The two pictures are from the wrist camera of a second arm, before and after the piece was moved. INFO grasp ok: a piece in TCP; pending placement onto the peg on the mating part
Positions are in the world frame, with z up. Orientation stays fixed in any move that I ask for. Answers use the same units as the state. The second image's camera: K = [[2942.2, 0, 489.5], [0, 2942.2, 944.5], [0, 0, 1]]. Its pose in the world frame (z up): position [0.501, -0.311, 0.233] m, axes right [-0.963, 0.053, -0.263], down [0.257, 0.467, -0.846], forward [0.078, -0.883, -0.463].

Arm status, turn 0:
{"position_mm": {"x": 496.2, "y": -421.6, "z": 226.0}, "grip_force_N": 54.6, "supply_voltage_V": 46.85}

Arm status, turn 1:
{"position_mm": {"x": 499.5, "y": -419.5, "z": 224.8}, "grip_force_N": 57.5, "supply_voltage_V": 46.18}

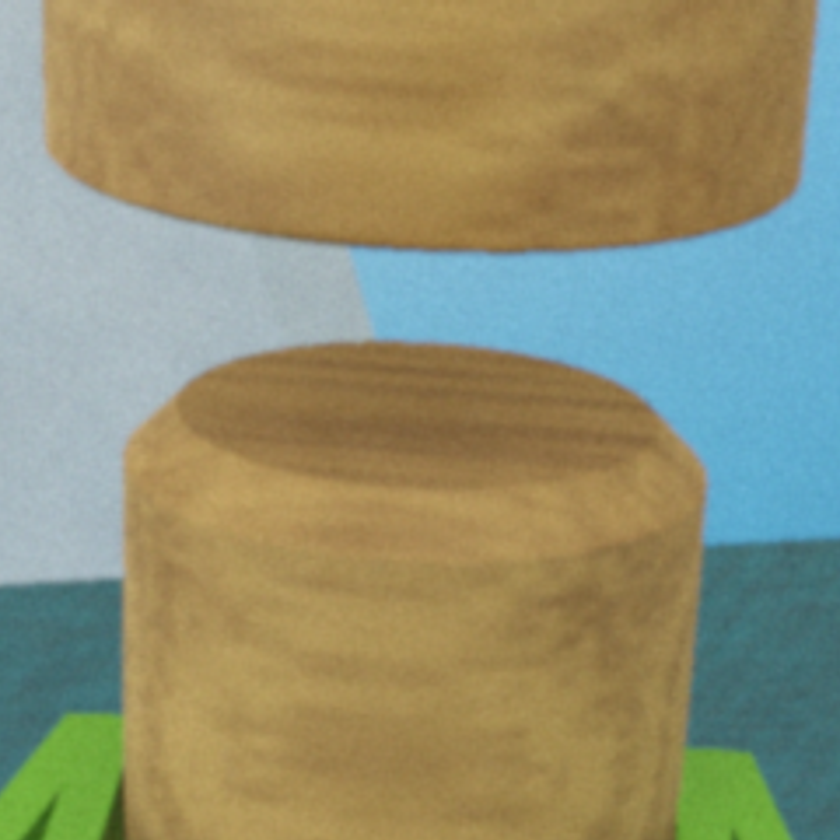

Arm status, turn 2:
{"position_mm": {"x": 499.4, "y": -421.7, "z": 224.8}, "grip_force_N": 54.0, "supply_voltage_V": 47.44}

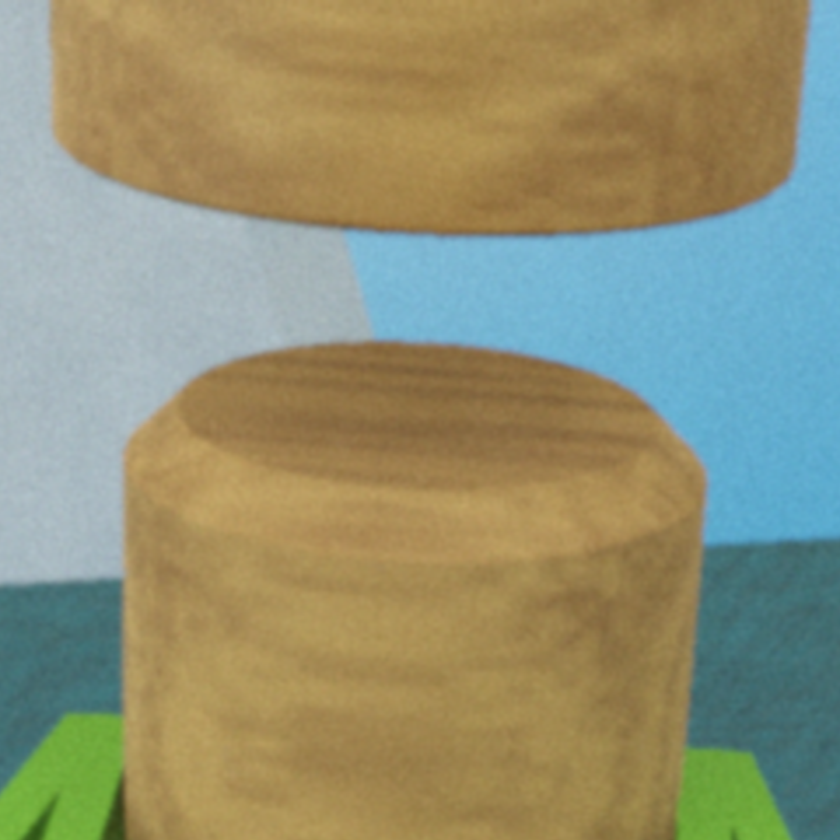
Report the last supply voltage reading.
47.44 V
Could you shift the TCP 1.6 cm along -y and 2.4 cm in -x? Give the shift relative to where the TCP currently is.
{"x": -24.0, "y": -16.0, "z": 0.0}
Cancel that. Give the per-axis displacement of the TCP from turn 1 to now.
{"x": -0.1, "y": -2.2, "z": 0.0}
